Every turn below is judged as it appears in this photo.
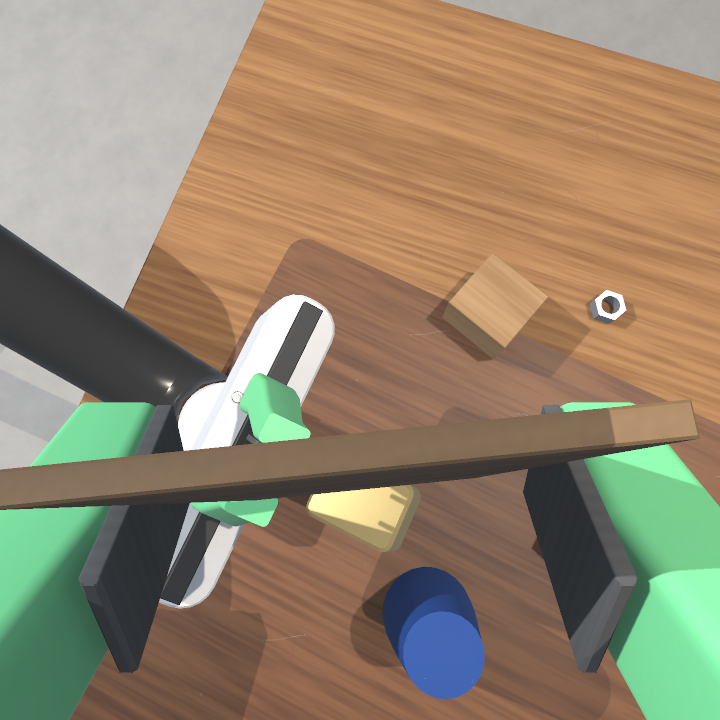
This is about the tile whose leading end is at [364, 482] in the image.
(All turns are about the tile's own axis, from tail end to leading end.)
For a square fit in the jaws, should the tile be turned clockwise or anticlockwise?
Clockwise
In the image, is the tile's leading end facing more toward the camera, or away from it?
Away
